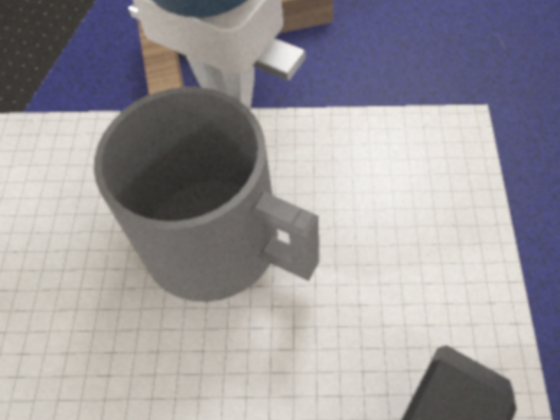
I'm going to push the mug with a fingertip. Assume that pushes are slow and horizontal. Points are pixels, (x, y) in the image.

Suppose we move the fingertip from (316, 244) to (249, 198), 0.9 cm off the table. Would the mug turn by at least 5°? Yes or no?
Yes
